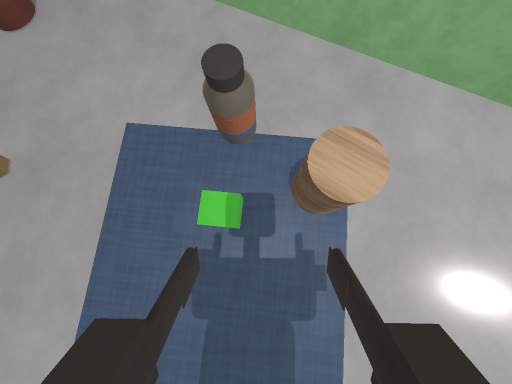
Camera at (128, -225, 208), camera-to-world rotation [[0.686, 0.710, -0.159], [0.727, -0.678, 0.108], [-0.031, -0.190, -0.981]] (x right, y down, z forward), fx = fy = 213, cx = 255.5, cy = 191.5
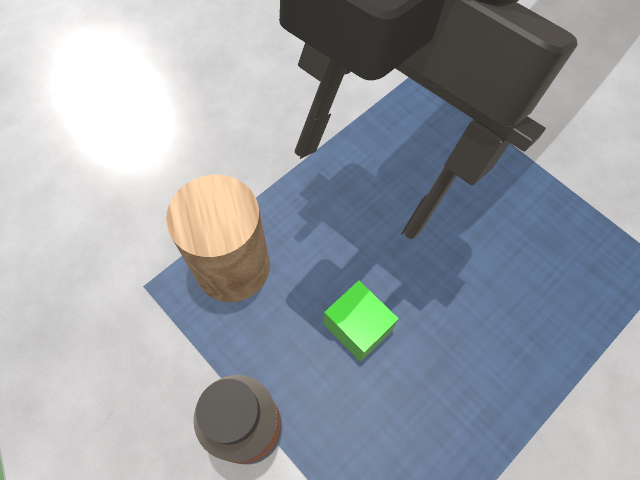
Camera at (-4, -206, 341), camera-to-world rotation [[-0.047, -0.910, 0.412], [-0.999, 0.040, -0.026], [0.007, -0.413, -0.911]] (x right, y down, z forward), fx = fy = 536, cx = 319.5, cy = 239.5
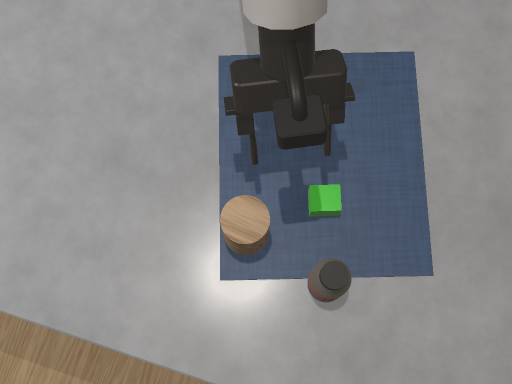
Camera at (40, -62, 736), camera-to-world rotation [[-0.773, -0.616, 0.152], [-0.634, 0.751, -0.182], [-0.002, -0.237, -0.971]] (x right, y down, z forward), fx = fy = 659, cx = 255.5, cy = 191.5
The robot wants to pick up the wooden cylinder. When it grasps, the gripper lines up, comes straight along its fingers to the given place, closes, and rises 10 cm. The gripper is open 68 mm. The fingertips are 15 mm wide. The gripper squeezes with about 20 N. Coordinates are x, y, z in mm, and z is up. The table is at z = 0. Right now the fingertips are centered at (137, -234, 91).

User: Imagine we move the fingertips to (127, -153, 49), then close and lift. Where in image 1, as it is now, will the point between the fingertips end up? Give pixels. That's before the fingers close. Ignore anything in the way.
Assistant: (330, 166)

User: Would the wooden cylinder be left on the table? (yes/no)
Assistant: no

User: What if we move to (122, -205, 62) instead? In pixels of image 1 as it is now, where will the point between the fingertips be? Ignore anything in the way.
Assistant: (278, 206)

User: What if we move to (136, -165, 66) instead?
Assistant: (335, 180)
